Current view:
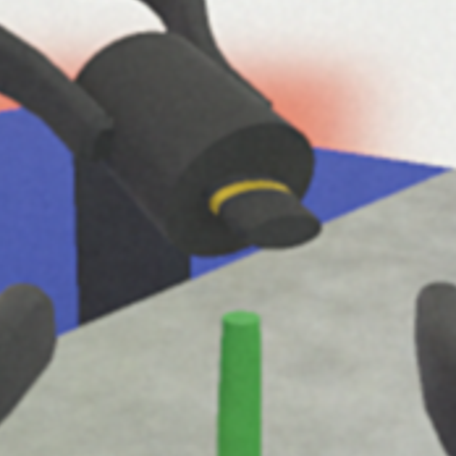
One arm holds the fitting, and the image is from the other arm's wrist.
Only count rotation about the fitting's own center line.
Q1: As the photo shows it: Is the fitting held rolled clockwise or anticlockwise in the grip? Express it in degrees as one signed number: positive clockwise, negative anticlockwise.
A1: 11
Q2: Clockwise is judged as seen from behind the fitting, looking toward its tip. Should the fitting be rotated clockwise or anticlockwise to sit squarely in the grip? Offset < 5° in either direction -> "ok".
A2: Clockwise
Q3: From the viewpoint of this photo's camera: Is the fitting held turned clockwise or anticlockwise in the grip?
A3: Clockwise
